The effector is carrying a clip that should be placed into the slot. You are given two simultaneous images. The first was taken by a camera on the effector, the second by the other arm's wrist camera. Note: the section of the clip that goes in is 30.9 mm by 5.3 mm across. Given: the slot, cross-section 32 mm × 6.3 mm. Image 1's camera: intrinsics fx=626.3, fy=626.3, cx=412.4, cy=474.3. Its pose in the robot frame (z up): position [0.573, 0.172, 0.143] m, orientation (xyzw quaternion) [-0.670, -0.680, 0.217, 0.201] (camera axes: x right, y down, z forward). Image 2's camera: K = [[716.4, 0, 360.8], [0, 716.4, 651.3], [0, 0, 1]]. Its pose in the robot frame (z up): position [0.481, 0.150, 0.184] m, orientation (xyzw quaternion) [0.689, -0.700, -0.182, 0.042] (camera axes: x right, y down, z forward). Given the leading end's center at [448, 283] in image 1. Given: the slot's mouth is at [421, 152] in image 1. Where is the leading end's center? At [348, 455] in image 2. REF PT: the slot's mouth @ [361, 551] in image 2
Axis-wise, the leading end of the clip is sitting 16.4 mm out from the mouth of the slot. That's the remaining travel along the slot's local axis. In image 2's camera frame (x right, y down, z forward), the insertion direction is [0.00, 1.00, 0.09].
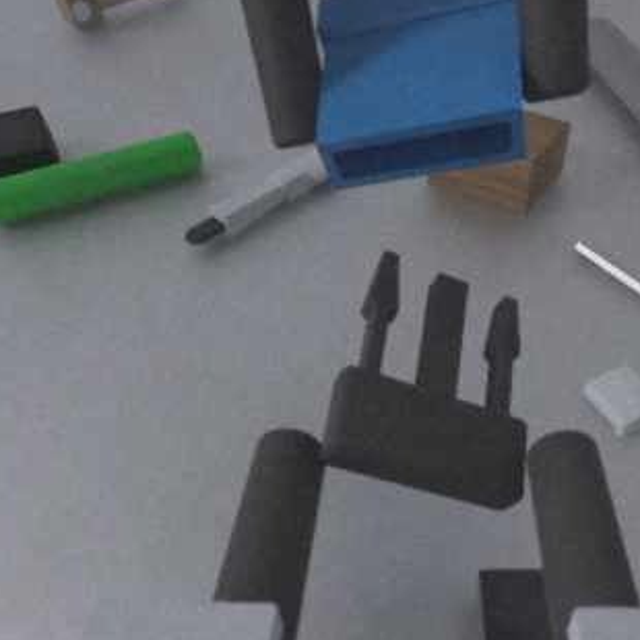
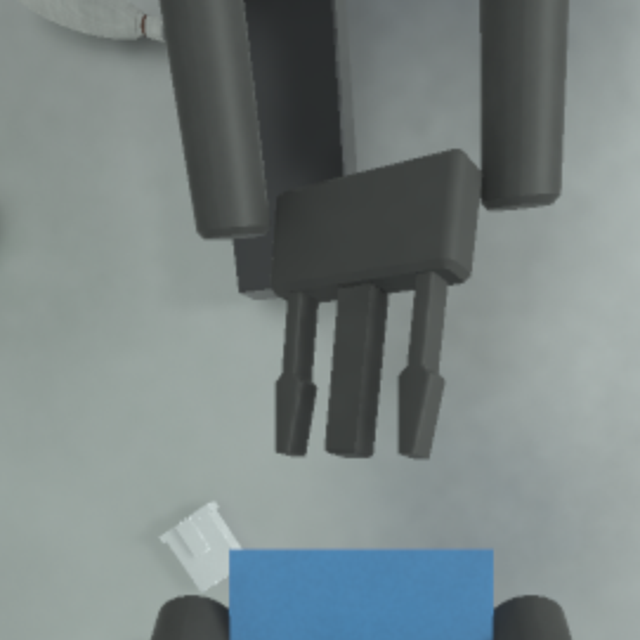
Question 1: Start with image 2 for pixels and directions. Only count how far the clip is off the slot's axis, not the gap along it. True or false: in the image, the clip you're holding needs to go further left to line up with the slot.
False
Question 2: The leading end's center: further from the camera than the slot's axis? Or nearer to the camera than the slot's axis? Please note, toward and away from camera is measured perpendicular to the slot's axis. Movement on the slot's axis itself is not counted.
Further
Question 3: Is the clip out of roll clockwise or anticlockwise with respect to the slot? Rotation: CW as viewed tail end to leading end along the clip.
Clockwise
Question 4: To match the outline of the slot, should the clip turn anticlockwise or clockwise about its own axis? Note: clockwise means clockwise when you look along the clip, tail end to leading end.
Anticlockwise
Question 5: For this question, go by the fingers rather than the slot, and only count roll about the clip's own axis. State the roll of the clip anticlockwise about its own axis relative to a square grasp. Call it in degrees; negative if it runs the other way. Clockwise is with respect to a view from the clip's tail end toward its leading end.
-23
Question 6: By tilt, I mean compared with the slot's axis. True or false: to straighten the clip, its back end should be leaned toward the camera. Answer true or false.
false
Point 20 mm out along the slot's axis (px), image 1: [420, 242]
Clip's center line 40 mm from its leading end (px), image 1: [424, 474]
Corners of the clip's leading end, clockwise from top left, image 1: [385, 249], [519, 300], [505, 315], [375, 266]
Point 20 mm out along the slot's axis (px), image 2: [361, 407]
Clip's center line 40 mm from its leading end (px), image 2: [372, 192]
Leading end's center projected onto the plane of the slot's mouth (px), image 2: [348, 556]
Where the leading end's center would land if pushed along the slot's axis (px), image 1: [448, 216]
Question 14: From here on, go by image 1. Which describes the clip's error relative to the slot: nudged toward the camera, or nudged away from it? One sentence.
It's nudged away from the camera.
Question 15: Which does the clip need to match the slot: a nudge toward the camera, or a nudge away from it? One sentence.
It needs a nudge toward the camera.
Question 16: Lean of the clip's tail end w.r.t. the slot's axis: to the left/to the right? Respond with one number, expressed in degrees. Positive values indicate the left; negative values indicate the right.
6
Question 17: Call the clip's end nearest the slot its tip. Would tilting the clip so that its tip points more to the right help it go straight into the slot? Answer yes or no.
no
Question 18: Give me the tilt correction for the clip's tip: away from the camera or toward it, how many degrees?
Toward the camera, 2°
